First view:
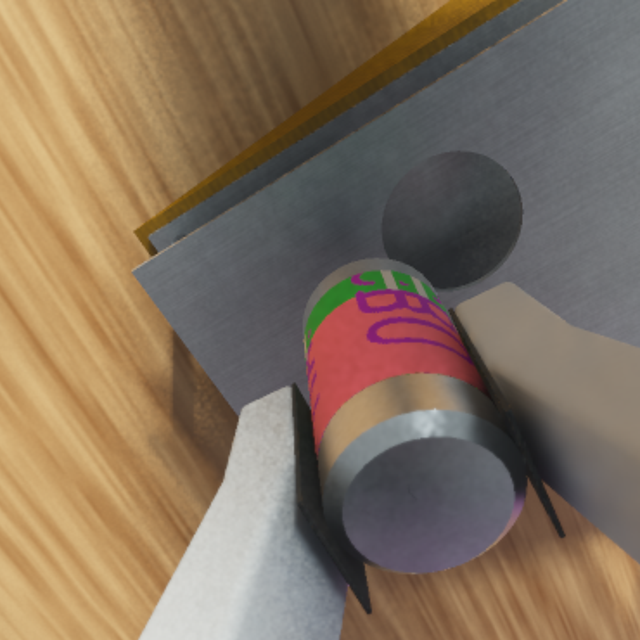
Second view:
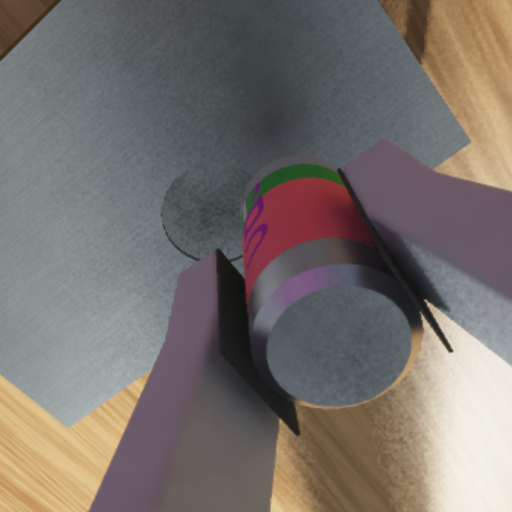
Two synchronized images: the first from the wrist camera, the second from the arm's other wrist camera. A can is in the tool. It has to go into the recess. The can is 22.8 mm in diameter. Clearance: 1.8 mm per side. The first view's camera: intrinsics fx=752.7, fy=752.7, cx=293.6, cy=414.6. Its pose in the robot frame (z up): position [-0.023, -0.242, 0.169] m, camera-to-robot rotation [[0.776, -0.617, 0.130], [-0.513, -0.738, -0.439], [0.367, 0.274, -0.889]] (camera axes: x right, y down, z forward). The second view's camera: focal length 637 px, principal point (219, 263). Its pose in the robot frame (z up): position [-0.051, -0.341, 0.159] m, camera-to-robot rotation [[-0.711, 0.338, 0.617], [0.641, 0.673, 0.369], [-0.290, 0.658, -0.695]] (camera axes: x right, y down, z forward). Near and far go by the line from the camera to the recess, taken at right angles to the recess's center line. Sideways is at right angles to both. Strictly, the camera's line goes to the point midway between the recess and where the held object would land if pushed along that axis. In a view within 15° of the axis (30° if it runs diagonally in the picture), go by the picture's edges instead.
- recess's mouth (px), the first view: (452, 224)
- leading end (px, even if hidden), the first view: (370, 320)
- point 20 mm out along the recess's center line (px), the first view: (477, 258)
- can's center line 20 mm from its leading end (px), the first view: (388, 378)
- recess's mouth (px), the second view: (216, 215)
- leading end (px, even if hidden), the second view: (296, 207)
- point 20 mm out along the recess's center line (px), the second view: (217, 253)
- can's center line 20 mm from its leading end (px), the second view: (309, 250)
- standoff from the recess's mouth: 23.3 mm
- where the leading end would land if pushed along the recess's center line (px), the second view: (284, 168)
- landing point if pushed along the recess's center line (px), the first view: (356, 273)
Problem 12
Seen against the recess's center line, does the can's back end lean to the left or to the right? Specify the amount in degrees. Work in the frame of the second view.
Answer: 1 deg left
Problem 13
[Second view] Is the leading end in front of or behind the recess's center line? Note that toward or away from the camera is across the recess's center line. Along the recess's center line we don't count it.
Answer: in front
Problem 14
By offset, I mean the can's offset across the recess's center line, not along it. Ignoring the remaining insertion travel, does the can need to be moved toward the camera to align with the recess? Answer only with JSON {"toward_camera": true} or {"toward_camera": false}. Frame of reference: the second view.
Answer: {"toward_camera": false}
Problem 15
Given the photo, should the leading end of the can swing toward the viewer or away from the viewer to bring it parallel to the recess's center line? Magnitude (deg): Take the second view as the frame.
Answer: 2 deg toward
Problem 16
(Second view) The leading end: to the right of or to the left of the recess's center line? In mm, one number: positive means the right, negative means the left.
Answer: +17.6
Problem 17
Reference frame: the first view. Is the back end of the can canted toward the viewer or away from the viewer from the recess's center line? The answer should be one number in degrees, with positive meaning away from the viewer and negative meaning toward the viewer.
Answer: +2
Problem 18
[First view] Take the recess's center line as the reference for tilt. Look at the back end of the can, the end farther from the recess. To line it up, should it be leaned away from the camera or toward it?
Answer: Toward it
